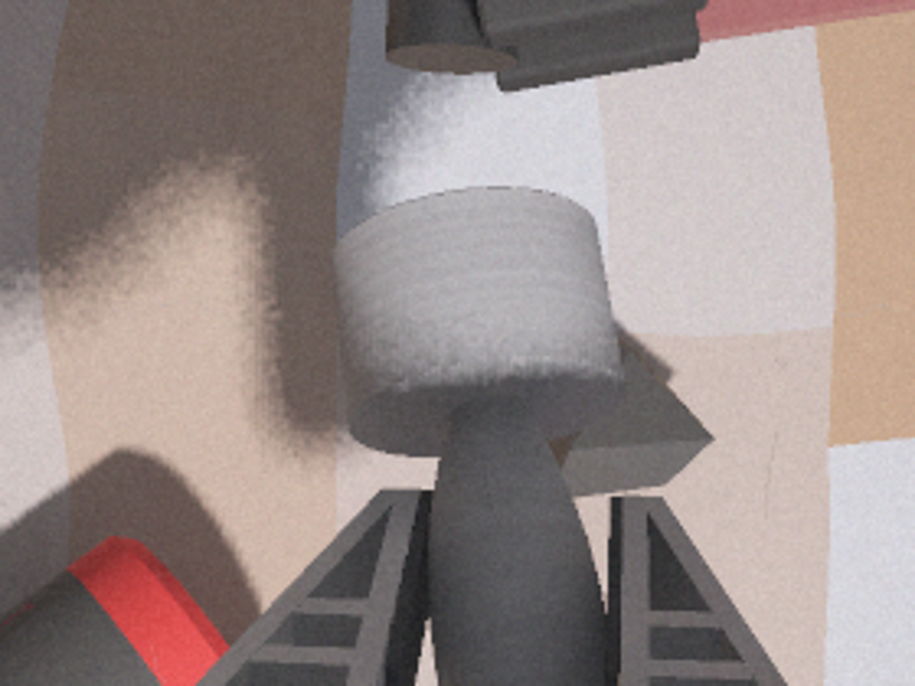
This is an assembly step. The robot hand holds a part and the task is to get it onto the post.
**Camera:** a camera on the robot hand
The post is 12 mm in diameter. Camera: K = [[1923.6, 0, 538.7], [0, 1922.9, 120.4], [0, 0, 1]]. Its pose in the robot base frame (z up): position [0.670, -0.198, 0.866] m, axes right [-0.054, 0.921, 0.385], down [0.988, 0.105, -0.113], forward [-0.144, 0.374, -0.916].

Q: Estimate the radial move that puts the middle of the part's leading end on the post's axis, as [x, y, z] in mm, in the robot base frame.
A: [0.0, -1.7, -0.7]

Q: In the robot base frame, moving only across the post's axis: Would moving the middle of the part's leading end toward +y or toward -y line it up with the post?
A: -y
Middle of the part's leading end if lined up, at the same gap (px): (443, 245)
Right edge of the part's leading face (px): (596, 231)

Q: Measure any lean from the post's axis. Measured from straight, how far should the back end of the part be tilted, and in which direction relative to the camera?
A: 17°, away from the camera

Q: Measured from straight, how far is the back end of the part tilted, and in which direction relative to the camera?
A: 17°, toward the camera
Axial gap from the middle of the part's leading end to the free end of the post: 17.0 mm
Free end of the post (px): (451, 59)

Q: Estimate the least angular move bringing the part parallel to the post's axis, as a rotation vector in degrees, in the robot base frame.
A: [0, 19, -3]

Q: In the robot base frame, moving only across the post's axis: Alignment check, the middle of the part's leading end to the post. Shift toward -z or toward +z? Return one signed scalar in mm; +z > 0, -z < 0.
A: -0.7
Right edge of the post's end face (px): (517, 62)
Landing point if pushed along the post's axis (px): (471, 60)

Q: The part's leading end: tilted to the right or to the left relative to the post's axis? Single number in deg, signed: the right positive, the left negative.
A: -9

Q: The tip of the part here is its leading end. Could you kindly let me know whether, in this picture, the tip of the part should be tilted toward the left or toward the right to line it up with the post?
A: The tip should be tilted toward the right.
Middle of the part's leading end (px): (464, 246)
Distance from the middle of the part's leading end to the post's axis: 1.9 mm
